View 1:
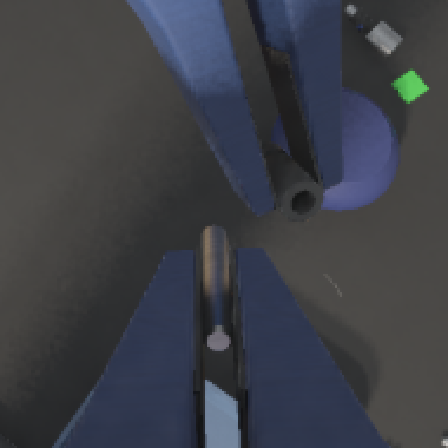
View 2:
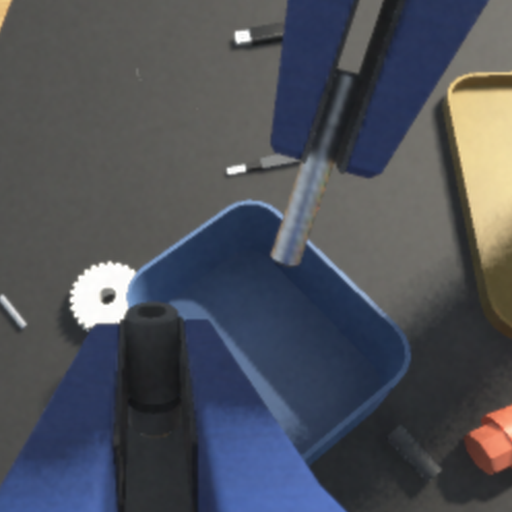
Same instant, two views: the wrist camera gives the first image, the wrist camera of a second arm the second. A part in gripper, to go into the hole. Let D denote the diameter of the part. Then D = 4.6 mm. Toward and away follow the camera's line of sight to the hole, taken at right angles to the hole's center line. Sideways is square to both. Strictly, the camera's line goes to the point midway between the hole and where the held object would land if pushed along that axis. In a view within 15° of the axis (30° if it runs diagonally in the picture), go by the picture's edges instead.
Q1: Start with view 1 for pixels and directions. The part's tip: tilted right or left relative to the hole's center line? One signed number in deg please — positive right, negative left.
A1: 13
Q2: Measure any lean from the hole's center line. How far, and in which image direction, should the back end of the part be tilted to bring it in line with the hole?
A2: 13° to the right
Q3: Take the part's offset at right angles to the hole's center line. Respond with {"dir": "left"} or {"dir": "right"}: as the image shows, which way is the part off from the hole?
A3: {"dir": "left"}
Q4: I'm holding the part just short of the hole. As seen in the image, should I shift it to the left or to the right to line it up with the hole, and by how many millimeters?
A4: To the right, 18 mm
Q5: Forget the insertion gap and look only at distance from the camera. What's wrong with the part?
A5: Too close to the camera.
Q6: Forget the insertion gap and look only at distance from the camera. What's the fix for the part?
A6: Move it away from the camera.
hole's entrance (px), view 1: (303,202)
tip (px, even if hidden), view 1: (214,234)
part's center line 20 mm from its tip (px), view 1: (216,299)
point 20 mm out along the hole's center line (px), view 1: (346,251)
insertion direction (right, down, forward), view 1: [-0.28, -0.39, 0.88]
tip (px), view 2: (284,262)
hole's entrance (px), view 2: (151,311)
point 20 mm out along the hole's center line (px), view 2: (147,200)
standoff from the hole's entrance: 11 mm
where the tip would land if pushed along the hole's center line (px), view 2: (281,326)
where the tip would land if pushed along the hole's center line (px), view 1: (198,207)
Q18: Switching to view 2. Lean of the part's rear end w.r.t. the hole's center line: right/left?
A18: right
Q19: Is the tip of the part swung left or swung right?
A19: It's swung left.
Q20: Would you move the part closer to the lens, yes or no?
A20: No
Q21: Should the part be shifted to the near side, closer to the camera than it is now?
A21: No
